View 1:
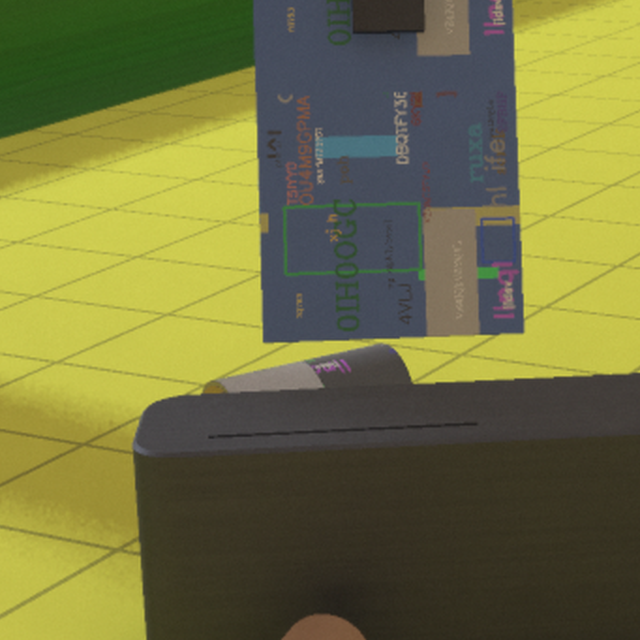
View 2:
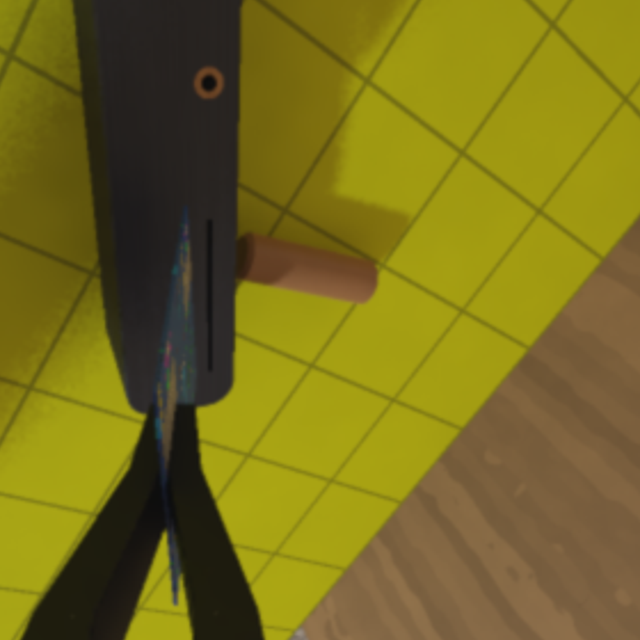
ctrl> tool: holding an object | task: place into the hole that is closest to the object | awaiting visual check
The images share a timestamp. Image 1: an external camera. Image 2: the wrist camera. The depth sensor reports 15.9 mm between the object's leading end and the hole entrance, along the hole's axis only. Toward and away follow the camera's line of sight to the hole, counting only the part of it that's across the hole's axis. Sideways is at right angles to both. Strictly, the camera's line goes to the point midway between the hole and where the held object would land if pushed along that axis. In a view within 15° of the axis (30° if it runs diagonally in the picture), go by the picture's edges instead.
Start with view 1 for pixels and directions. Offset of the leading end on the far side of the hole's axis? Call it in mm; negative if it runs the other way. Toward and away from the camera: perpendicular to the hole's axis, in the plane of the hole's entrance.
10

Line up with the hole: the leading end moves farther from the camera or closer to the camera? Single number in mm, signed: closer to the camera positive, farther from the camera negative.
10

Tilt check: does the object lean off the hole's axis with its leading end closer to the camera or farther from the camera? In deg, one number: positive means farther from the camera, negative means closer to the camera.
-17

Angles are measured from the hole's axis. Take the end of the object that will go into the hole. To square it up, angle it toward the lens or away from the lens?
Away from the lens

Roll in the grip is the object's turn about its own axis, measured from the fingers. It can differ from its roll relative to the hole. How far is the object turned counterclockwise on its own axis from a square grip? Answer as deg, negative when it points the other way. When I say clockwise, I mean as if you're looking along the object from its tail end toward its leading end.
0

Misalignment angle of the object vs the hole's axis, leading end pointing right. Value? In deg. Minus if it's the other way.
-1

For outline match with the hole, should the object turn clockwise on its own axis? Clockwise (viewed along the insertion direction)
Yes

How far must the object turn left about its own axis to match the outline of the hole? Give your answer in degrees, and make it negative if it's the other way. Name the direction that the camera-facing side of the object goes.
2
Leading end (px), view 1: (394,338)
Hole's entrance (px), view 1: (343,430)
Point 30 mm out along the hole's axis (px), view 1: (336,288)
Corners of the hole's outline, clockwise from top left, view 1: (211,435), (473,422), (474,425), (211,438)
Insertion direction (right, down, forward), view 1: [0.02, 0.97, 0.23]
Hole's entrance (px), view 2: (209,300)
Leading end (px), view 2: (190,296)
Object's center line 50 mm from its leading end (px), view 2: (179,397)
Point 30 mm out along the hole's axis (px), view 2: (237,348)
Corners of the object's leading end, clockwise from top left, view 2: (184,210), (187,210), (196,370), (193,370)
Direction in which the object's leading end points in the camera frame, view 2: [-0.02, -0.55, 0.84]
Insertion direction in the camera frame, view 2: [-0.31, -0.53, 0.78]
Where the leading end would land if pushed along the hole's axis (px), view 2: (177,272)
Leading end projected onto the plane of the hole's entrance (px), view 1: (397,411)

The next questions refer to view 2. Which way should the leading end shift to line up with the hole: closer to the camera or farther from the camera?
Farther

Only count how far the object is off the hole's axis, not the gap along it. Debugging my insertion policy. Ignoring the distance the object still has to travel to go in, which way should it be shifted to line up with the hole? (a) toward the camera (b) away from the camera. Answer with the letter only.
b

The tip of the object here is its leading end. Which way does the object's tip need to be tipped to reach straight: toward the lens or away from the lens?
Toward the lens, by 8°.

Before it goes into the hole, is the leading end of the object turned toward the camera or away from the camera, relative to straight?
away
